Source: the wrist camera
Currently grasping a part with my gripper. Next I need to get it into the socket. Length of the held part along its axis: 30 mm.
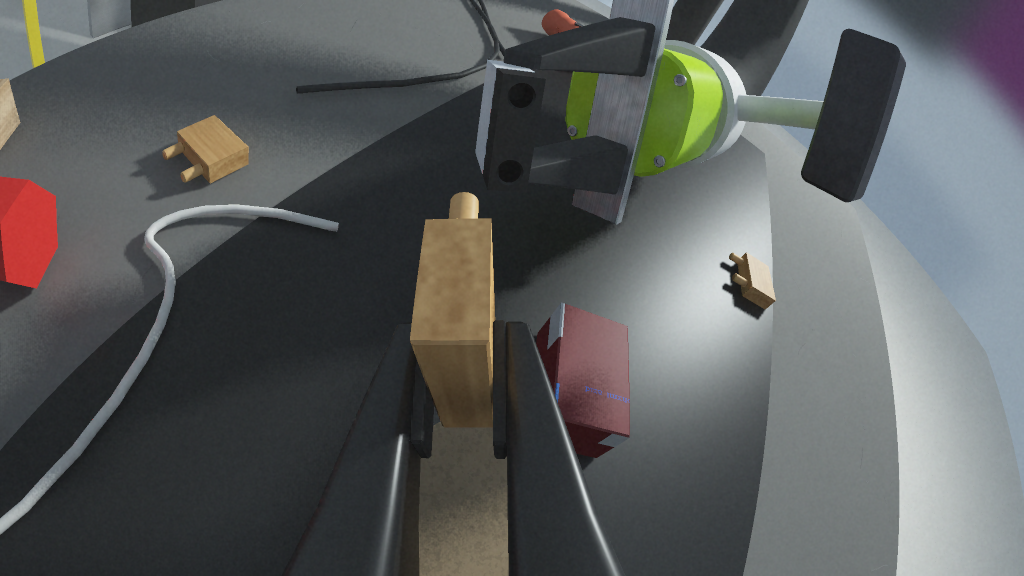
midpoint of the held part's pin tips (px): (468, 238)
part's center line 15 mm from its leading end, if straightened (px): (476, 283)
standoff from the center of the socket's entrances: 31 mm
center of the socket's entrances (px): (515, 135)
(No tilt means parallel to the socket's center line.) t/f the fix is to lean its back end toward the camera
true
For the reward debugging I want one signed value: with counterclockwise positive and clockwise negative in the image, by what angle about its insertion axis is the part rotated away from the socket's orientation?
10°
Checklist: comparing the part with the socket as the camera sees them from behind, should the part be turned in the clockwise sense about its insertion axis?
Yes
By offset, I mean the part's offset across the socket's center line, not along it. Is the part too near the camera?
No
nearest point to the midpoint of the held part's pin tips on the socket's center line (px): (545, 181)
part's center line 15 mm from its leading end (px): (464, 307)
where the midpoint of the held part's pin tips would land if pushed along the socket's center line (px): (457, 178)
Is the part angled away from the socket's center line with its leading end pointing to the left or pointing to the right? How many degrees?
14 degrees right
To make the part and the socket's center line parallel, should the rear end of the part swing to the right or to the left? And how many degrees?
14 degrees right
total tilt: 21 degrees
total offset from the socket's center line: 17 mm
